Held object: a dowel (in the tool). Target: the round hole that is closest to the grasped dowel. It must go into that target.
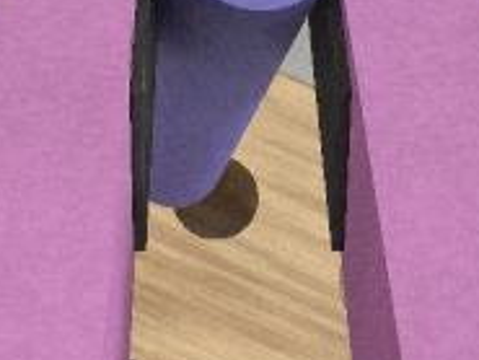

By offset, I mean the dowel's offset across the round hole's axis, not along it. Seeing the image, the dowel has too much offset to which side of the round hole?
The left

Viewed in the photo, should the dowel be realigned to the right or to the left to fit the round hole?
Right

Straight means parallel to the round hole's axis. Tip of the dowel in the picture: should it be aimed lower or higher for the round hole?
lower

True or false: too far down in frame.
True

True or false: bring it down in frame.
False

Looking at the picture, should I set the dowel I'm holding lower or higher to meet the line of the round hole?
higher

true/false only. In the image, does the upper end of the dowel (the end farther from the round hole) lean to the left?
false

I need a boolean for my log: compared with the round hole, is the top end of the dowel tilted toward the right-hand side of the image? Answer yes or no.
yes

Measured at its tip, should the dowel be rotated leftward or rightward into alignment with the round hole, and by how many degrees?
Rightward, 4°
